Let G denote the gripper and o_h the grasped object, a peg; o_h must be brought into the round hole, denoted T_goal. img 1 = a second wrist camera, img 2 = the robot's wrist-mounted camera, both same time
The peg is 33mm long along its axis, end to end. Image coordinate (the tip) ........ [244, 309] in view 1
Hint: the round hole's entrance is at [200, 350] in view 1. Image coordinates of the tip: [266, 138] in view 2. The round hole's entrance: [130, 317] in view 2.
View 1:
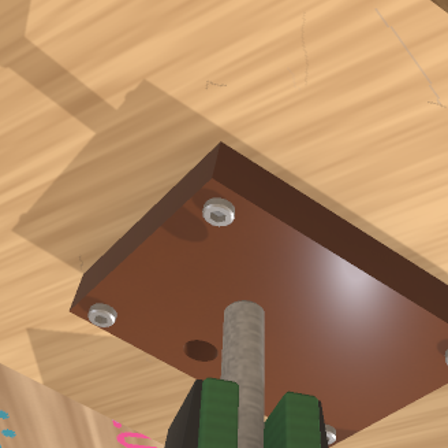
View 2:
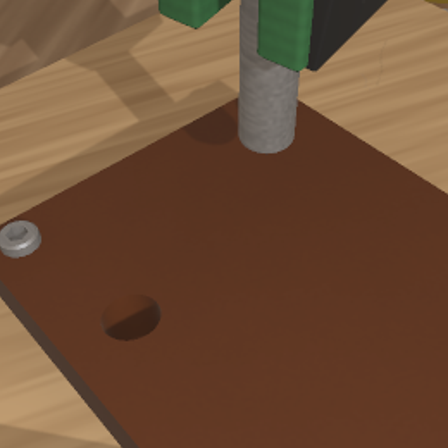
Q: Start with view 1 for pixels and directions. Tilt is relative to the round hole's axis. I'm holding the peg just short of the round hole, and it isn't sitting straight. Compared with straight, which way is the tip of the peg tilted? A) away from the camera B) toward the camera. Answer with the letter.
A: B
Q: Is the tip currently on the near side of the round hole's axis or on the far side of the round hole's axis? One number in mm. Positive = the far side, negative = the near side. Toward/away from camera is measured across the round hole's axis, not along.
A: -29
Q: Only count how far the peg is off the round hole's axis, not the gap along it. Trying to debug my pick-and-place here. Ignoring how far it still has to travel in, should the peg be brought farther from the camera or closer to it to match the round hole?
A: Farther
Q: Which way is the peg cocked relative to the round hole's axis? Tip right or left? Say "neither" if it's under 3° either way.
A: Left
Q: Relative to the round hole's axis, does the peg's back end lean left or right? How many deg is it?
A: Right, 7°
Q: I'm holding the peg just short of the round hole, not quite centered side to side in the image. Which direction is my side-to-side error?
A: Rightward.
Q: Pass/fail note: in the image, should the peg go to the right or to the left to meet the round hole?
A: To the left
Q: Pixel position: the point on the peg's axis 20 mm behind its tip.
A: [241, 425]
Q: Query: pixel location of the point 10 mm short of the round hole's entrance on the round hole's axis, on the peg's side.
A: [190, 397]
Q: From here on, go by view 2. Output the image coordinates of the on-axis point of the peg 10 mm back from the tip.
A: [269, 72]
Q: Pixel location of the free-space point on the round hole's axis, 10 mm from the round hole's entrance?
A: [113, 259]
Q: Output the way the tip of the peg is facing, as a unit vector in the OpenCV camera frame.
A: [0.00, 0.53, 0.85]
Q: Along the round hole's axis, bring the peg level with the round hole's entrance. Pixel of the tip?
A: [269, 184]
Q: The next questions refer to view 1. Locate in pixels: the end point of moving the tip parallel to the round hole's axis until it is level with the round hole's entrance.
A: [250, 273]
